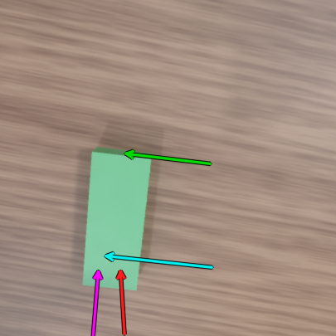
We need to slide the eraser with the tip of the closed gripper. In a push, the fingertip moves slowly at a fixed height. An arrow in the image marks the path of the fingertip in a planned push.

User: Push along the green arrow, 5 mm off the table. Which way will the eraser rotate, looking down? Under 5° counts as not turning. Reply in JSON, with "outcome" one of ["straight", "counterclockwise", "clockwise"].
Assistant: {"outcome": "counterclockwise"}
